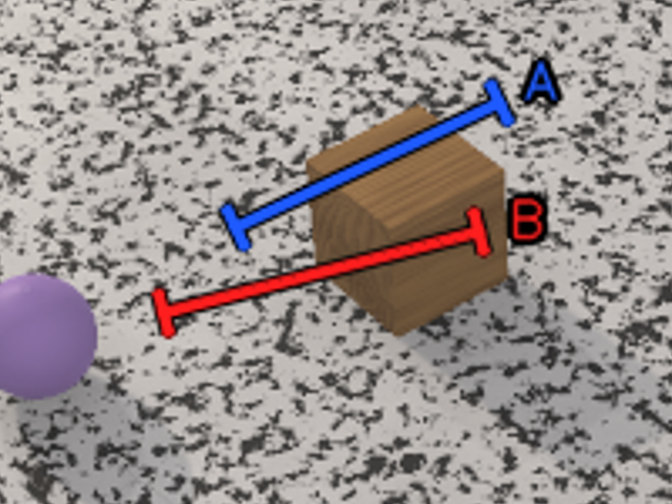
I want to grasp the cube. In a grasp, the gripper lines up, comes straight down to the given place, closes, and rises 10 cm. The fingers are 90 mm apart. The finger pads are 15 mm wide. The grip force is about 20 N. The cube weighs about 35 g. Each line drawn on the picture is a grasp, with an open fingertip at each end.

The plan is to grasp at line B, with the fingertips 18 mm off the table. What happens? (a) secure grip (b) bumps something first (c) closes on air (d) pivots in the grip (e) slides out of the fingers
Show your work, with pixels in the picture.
Open fingertips: (163, 312) and (478, 231)
Way in: a finger hits the cube at (498, 175).
Answer: b
